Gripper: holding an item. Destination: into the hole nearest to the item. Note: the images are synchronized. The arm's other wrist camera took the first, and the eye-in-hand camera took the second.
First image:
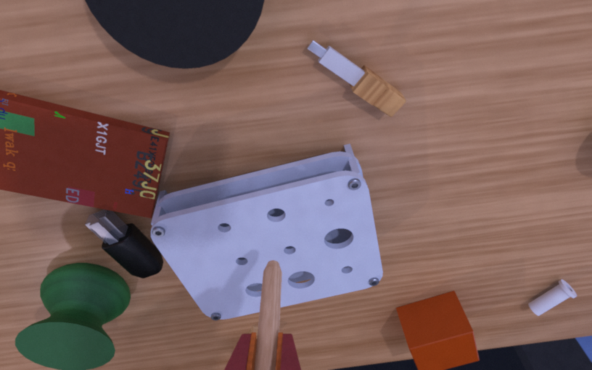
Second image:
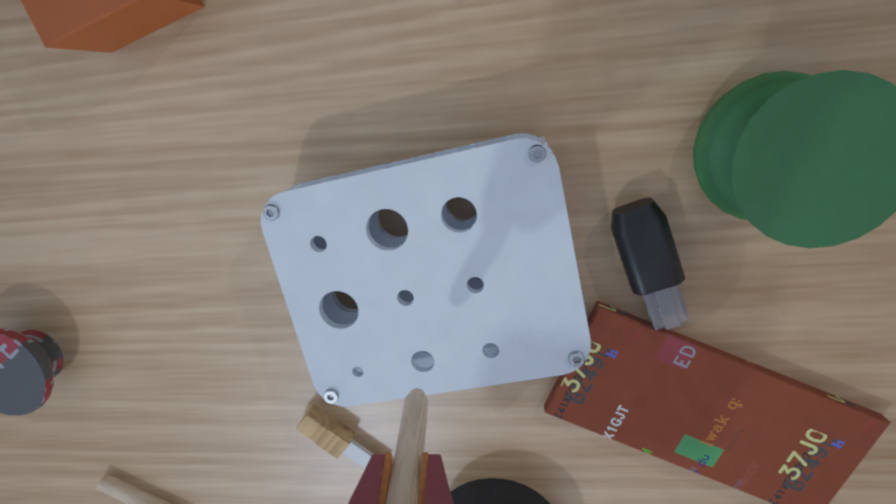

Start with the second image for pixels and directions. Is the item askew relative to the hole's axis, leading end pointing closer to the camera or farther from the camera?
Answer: Farther
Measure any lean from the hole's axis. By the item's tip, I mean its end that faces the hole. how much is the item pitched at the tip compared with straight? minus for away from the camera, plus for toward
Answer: -2°
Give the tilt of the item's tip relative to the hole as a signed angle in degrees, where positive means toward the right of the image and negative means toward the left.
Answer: -5°
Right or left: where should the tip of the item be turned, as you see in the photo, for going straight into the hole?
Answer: right
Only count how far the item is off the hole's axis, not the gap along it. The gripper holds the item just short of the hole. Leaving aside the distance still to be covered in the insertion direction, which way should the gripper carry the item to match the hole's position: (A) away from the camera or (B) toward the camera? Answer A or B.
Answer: A
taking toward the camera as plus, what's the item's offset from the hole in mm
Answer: +3 mm
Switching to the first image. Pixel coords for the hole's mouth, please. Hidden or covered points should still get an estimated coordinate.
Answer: (276, 215)
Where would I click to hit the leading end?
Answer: (273, 264)
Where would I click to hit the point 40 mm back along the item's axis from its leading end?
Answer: (266, 363)
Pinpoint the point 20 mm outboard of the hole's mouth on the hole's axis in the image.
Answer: (278, 249)
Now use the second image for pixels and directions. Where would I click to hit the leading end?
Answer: (417, 394)
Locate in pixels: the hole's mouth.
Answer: (422, 361)
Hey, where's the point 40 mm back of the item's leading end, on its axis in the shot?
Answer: (404, 488)
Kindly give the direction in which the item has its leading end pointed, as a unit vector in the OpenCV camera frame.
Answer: [0.02, -0.28, 0.96]
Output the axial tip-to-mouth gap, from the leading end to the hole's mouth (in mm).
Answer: 25 mm
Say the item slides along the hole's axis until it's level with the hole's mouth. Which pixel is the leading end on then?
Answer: (429, 355)
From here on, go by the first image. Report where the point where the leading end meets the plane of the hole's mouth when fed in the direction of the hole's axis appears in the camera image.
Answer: (270, 219)
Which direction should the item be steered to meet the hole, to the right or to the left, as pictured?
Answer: It should be steered to the right.
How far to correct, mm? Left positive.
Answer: -2 mm
